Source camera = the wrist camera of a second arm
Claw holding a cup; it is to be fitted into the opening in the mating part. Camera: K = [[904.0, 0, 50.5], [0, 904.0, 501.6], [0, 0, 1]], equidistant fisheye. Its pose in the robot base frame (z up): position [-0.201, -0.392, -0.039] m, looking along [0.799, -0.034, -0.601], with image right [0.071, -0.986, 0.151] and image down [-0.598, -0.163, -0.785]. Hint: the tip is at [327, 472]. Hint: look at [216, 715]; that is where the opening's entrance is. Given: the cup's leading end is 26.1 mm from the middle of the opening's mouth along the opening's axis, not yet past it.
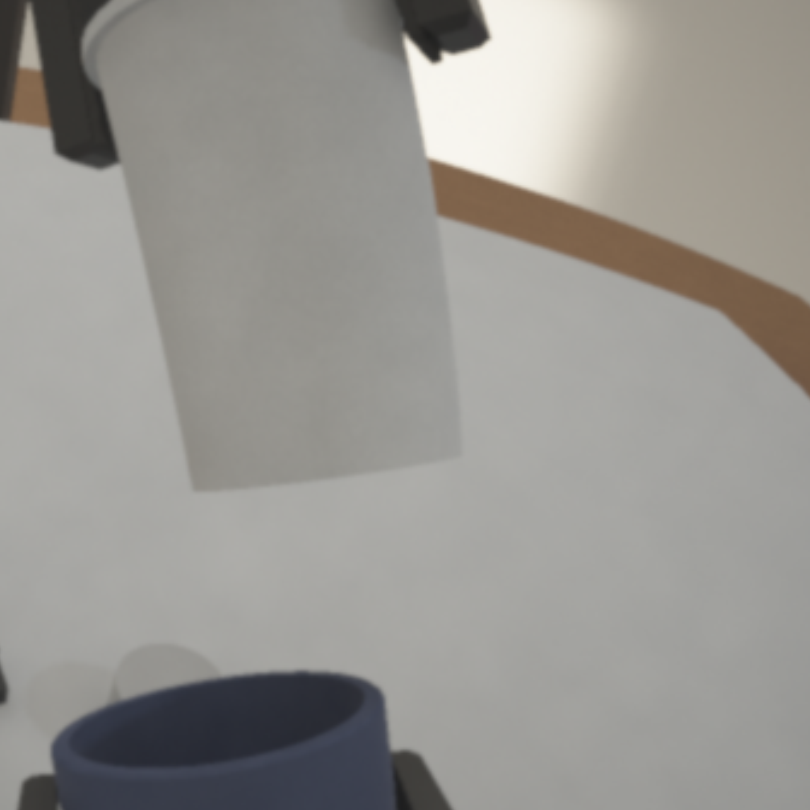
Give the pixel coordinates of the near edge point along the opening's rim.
[208, 764]

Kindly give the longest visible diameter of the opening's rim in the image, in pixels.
298 px

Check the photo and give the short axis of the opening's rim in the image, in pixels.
81 px

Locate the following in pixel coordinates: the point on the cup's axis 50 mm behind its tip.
[254, 67]

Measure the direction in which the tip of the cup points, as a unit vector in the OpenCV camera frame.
[0.15, 0.99, 0.03]

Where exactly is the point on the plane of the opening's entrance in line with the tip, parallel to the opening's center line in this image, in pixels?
[359, 689]

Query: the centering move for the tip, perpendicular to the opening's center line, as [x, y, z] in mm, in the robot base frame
[-1.2, 16.3, -6.3]

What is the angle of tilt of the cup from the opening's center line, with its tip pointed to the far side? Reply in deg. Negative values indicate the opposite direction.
1.1

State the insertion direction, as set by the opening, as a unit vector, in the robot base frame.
[-0.57, -0.33, -0.75]

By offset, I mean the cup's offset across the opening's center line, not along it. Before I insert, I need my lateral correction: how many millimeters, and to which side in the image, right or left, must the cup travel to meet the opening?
17.4 mm, left

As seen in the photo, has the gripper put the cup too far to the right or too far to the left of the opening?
It has put it too far to the right.

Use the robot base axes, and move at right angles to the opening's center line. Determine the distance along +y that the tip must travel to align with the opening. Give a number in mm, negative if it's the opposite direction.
16.3

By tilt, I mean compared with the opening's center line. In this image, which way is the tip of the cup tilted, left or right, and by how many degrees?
Left, 2.0 degrees
